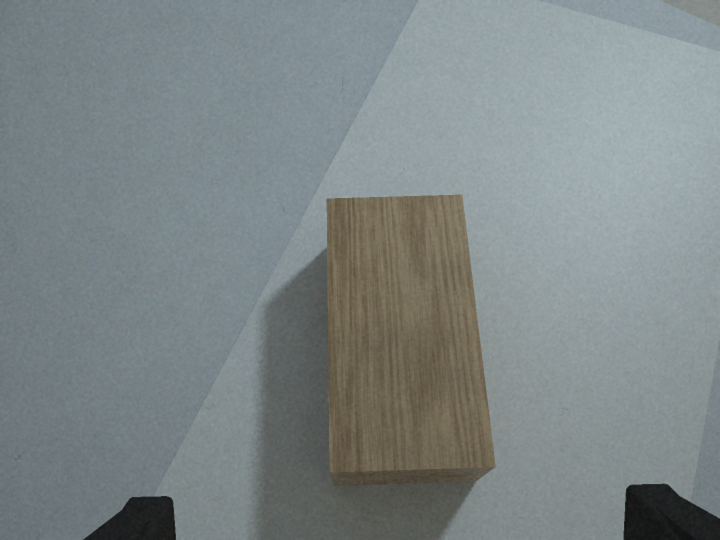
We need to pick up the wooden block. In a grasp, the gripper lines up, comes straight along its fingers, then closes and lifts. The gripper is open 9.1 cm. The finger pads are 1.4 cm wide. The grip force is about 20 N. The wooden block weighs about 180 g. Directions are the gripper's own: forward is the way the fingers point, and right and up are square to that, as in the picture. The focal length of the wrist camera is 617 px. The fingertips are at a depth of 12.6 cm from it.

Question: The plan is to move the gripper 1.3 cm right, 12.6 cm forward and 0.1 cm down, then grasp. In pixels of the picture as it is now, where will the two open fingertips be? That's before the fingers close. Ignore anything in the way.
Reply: (296, 354) and (520, 348)

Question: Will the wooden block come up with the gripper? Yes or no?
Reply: Yes
